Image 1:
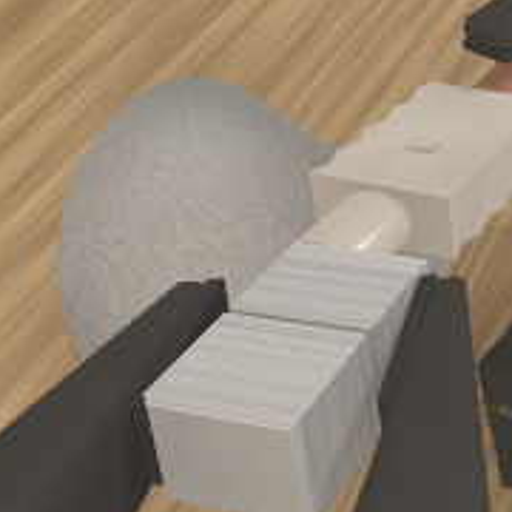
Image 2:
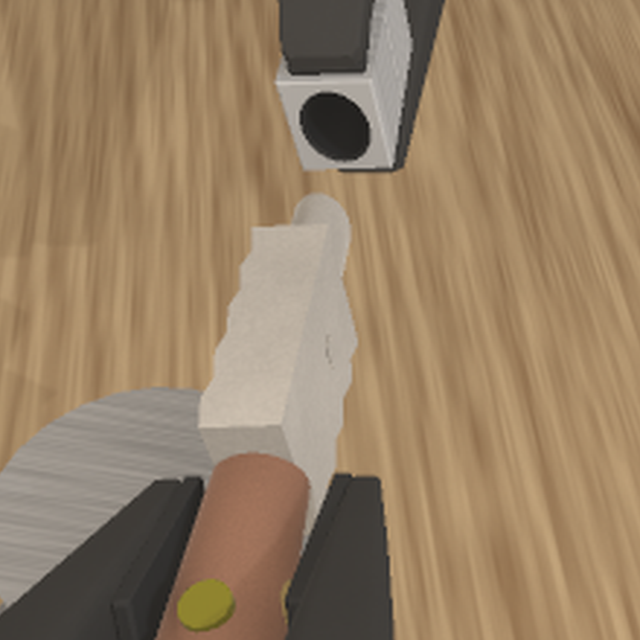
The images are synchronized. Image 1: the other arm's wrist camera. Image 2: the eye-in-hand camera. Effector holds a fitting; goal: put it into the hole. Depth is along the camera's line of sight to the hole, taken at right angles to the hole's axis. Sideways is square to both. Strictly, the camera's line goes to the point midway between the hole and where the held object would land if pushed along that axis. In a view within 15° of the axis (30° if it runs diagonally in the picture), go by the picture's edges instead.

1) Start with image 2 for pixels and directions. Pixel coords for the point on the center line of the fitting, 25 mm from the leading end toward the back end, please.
(298, 328)
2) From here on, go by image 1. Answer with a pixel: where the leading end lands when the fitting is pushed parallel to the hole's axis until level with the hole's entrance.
(290, 303)
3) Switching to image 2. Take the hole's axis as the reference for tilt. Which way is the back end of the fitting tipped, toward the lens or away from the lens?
Toward the lens
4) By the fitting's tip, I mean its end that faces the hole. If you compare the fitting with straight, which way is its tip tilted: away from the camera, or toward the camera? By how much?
Away from the camera, 6.4 degrees
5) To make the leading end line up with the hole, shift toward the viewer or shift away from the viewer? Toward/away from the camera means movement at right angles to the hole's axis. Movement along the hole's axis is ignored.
toward
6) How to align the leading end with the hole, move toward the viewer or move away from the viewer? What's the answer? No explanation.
toward
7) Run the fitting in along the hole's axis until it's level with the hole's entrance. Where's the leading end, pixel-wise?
(331, 182)
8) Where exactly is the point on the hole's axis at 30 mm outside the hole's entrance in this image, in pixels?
(307, 262)
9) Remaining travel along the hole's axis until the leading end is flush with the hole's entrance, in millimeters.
10 mm
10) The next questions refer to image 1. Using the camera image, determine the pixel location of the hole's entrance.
(368, 296)
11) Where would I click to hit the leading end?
(323, 267)
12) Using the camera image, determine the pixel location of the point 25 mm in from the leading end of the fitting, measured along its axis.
(410, 189)
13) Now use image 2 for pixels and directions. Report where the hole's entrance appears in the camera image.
(335, 127)
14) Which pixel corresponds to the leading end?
(323, 223)
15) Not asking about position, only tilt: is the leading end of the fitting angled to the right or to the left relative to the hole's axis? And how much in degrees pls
1.3 degrees right
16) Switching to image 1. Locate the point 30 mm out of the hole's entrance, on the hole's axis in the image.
(454, 193)
